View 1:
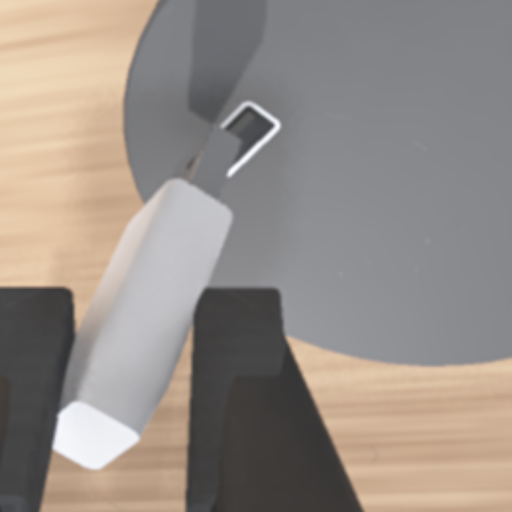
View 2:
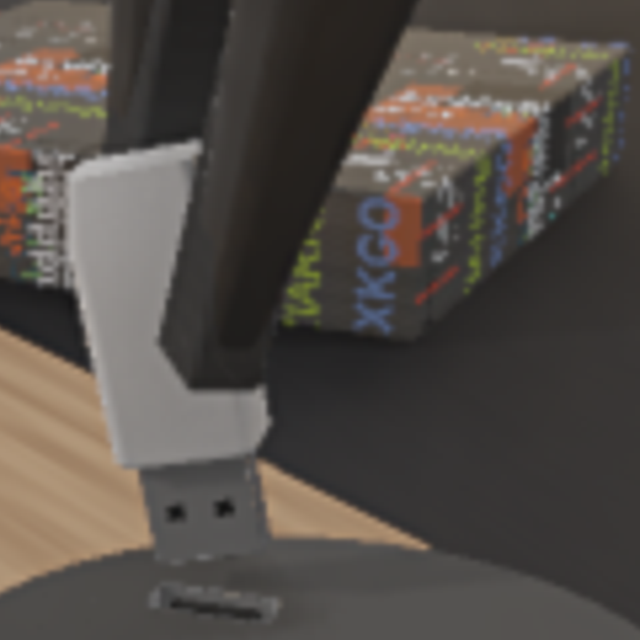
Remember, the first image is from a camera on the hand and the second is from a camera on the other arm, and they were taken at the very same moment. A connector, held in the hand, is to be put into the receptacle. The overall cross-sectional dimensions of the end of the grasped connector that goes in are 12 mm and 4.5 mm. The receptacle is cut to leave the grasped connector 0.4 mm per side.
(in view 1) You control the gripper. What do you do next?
Swing the connector's back end 4° right and 11° toward the camera, pivoting on its tip. Turn it 5° clockwise, as seen from its back end. Shift the connector 3.1 mm right. Then push it straight in.

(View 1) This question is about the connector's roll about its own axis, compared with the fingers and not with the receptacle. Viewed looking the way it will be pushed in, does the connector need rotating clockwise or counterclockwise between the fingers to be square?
counterclockwise

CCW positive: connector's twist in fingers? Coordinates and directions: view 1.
-29°

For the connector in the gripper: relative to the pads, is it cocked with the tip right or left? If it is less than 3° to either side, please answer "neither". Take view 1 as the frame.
right

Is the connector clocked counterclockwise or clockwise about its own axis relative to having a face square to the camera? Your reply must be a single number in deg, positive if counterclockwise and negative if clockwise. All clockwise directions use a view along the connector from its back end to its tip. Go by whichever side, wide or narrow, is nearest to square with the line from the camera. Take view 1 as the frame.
-13
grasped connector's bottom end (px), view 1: (208, 152)
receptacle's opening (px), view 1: (235, 140)
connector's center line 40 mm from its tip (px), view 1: (95, 414)
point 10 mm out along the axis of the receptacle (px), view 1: (222, 185)
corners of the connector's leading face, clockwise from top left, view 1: (215, 121), (243, 139), (202, 181), (175, 164)
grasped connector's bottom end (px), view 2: (214, 550)
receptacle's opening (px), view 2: (213, 603)
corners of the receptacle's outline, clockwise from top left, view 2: (164, 585), (278, 601), (265, 622), (149, 605)
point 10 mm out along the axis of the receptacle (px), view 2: (215, 518)
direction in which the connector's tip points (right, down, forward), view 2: [0.22, 0.89, 0.39]
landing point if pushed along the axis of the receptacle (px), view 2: (213, 590)
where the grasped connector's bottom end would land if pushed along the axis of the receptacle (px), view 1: (215, 132)

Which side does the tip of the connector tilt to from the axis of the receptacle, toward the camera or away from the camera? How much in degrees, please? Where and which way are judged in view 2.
toward, 3°

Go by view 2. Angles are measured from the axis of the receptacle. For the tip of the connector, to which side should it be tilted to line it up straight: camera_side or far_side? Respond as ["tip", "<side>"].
["tip", "far_side"]
